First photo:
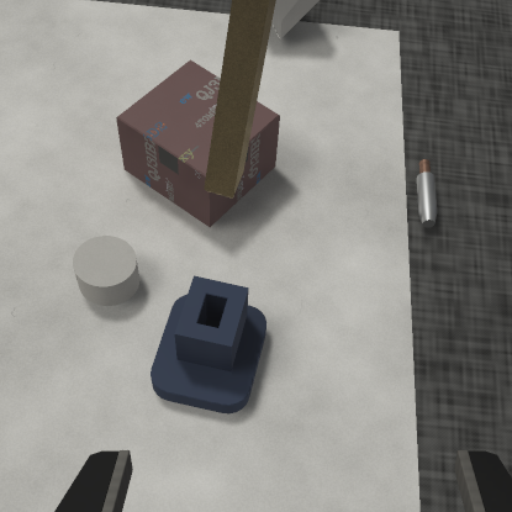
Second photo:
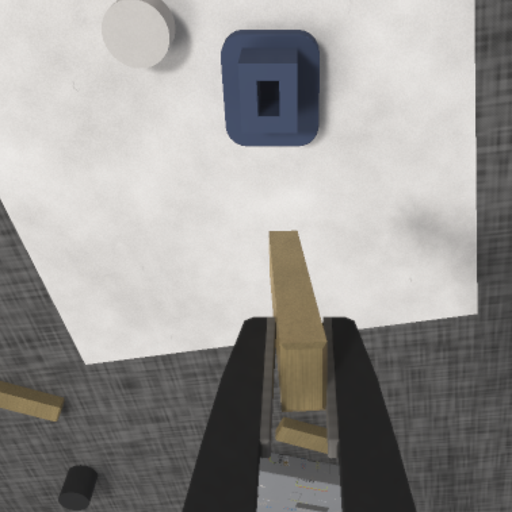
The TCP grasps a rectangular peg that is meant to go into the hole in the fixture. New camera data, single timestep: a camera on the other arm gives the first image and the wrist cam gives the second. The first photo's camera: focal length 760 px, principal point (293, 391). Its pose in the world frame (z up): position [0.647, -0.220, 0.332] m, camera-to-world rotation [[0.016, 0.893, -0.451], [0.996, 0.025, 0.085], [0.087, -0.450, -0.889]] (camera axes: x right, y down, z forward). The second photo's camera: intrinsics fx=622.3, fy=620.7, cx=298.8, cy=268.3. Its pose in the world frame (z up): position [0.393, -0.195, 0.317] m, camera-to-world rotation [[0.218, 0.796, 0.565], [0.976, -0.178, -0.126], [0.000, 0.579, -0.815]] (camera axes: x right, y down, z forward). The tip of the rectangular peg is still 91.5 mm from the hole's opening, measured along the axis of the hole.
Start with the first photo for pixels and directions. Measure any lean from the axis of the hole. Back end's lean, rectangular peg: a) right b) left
a
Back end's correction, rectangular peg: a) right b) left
b
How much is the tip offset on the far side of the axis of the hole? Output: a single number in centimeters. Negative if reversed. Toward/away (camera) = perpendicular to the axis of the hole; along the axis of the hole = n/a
-1.5
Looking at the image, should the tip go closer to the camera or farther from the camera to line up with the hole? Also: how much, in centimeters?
Farther, 1.5 cm
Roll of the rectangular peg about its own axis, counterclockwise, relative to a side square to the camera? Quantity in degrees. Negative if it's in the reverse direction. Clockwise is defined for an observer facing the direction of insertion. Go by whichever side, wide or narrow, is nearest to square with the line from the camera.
-8
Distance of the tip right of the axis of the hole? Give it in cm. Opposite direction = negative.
0.4
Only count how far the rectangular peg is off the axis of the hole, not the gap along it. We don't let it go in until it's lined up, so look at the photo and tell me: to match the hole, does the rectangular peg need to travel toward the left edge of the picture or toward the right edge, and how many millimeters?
Toward the left edge, 4 mm
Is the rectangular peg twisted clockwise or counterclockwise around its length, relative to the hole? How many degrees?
0°
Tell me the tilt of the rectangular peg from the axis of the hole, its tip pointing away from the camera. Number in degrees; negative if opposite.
-15
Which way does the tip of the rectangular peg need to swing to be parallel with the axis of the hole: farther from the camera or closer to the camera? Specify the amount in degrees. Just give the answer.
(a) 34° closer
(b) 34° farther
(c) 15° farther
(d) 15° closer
c
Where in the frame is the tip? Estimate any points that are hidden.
(223, 183)
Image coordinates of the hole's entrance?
(212, 310)
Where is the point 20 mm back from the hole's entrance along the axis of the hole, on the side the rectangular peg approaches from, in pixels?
(212, 281)
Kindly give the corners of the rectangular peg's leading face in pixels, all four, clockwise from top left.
(217, 169), (239, 175), (230, 197), (207, 191)
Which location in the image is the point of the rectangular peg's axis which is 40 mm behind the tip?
(246, 47)
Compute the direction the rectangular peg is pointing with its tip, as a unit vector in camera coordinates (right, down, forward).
[-0.21, 0.66, 0.72]
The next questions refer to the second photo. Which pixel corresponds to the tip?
(283, 253)
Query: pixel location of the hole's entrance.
(268, 99)
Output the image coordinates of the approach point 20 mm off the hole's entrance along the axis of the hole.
(266, 117)
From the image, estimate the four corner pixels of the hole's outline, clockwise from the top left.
(257, 81), (279, 81), (279, 116), (258, 116)
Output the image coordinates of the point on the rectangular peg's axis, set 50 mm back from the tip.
(294, 320)
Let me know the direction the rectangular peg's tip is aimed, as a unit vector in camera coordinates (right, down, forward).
[-0.07, -0.33, 0.94]
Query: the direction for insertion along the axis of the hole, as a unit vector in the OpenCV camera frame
[0.00, -0.58, 0.82]
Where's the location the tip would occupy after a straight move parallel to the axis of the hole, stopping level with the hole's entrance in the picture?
(287, 131)
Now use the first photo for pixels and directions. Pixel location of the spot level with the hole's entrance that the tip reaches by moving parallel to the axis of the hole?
(222, 343)
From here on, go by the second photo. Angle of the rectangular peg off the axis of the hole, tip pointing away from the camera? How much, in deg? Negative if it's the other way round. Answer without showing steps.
17
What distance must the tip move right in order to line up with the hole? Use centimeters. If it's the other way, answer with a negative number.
-0.9
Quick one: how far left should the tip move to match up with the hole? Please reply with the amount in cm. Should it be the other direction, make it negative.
0.9
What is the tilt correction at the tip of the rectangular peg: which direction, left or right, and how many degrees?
Right, 3°
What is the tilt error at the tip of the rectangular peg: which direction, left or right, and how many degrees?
Left, 3°
